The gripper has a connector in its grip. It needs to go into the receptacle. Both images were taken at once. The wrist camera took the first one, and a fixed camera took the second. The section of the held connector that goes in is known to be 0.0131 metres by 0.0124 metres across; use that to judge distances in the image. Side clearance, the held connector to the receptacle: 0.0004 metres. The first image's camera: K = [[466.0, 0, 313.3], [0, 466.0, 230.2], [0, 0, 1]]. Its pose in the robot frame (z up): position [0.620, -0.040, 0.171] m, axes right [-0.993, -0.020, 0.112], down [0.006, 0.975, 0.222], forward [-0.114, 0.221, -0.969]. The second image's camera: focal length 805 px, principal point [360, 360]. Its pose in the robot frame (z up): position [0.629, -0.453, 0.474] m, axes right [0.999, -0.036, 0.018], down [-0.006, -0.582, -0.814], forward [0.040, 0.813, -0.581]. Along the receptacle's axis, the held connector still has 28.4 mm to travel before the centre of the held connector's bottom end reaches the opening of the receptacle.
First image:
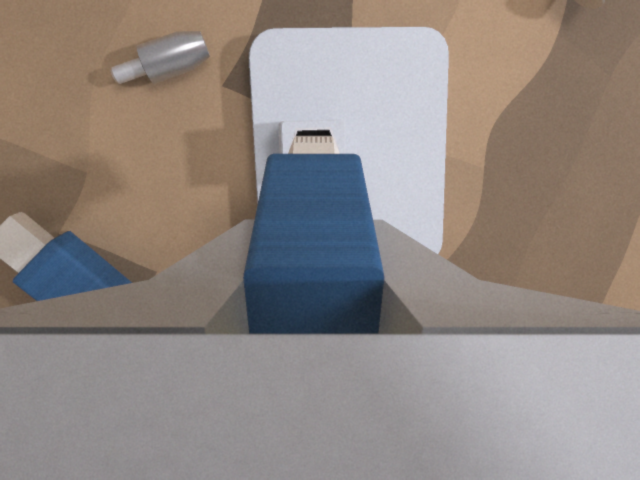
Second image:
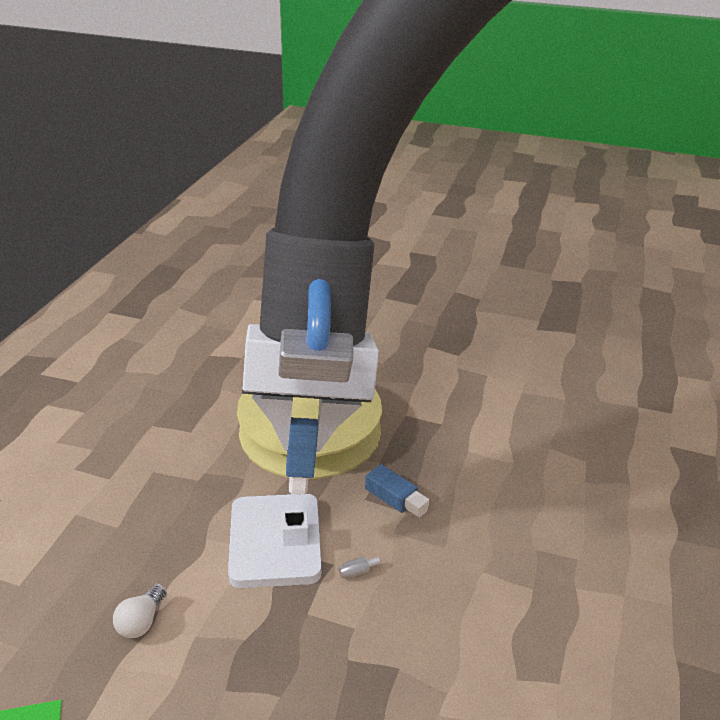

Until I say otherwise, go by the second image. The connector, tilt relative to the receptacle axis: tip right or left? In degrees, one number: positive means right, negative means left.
-7

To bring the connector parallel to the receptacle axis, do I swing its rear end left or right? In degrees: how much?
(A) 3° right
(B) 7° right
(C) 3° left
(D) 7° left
D

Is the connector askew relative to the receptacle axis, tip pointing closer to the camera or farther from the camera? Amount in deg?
closer, 20°

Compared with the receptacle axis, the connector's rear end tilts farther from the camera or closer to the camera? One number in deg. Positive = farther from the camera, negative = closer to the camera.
20
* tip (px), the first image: [313, 160]
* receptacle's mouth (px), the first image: [314, 151]
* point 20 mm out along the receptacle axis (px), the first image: [322, 156]
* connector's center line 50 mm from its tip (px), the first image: [313, 295]
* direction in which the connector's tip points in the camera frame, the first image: [0.00, -0.55, 0.84]
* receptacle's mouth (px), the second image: [294, 519]
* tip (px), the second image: [298, 491]
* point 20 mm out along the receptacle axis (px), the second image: [293, 500]
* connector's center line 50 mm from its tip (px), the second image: [303, 426]
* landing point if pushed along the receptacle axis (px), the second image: [299, 518]
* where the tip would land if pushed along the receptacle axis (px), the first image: [303, 153]
